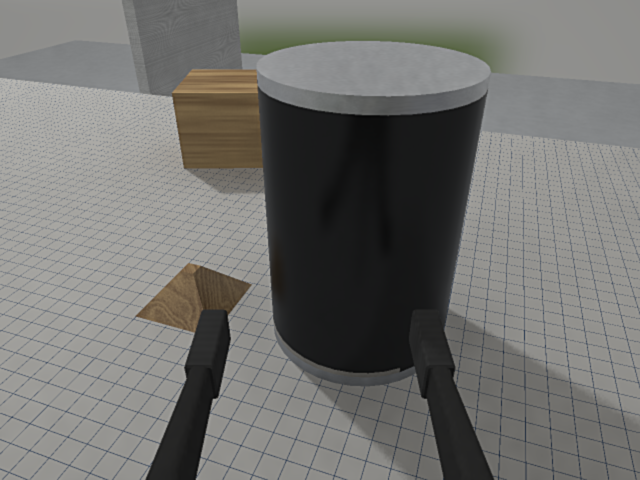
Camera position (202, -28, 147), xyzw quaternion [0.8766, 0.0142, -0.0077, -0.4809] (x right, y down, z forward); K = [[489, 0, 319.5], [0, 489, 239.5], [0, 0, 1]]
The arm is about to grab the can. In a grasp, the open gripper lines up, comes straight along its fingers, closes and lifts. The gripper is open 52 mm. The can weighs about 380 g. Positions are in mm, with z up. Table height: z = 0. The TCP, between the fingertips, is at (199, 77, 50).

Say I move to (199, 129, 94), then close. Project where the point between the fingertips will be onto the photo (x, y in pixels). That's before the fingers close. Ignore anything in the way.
(326, 118)

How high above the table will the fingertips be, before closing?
94 mm

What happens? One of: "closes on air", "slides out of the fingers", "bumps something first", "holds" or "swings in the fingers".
bumps something first

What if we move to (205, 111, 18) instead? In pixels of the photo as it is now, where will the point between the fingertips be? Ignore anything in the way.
(339, 328)

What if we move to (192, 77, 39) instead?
(296, 352)

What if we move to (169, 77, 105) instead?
(188, 143)
